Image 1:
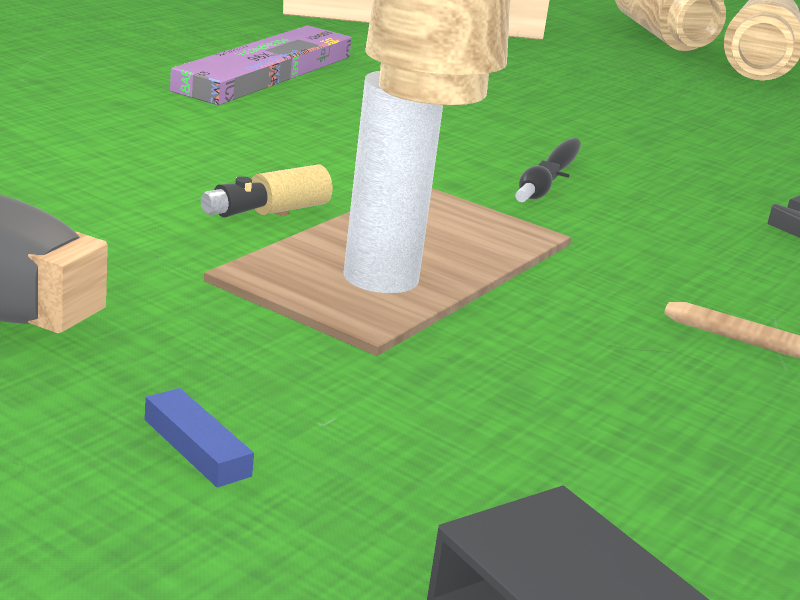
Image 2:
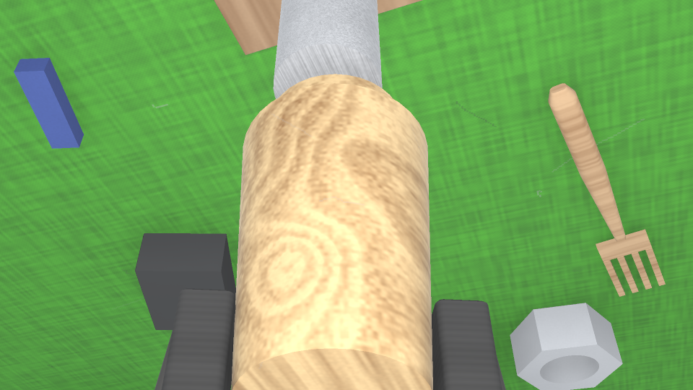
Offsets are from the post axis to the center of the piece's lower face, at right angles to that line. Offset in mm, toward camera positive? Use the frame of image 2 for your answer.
-9.9 mm

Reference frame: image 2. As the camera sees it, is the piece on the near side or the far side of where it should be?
the far side

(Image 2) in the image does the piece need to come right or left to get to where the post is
left

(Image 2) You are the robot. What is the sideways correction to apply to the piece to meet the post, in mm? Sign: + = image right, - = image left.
-1.8 mm

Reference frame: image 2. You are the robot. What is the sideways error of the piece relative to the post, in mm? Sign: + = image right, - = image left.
+1.8 mm

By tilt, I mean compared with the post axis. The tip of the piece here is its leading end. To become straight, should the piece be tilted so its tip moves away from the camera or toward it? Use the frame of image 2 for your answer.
It should be tilted so its tip moves toward the camera.

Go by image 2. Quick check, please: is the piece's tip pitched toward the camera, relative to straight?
No

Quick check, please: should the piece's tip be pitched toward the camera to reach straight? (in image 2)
Yes
